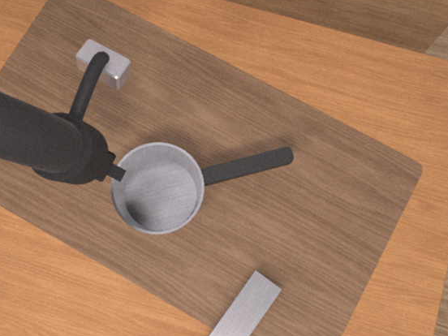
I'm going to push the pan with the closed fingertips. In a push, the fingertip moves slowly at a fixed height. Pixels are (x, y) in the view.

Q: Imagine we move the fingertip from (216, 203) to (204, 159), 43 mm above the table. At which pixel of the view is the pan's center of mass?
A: (166, 190)

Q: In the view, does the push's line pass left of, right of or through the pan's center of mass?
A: Right of it

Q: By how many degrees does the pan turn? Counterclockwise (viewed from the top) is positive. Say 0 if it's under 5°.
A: 27
